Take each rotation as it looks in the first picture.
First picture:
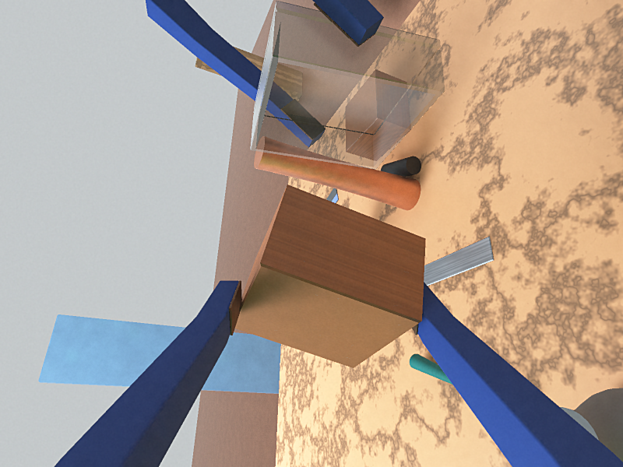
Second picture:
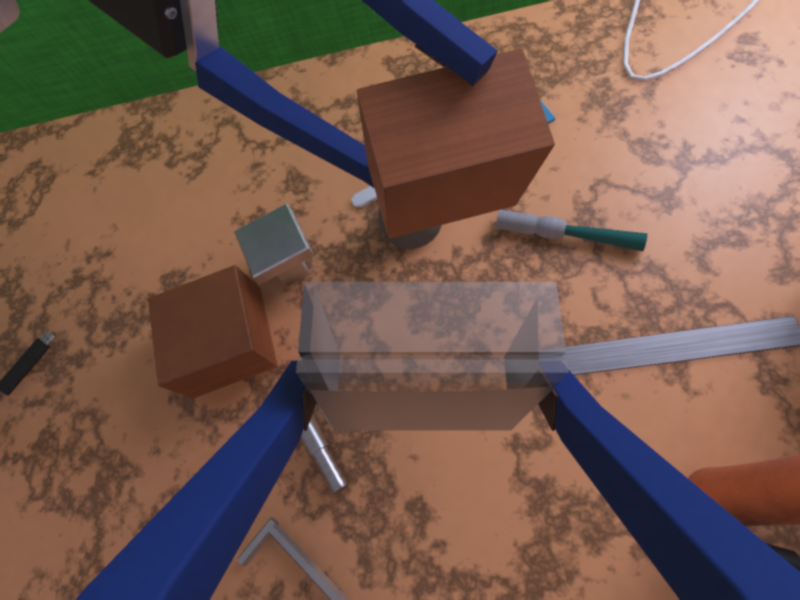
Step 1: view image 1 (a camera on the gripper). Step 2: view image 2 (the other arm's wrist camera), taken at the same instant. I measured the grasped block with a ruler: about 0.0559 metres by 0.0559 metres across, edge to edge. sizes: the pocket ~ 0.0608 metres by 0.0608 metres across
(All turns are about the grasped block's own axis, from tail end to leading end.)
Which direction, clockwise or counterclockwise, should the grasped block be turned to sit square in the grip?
Counterclockwise
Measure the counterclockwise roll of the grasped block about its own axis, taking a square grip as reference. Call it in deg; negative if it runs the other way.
-18
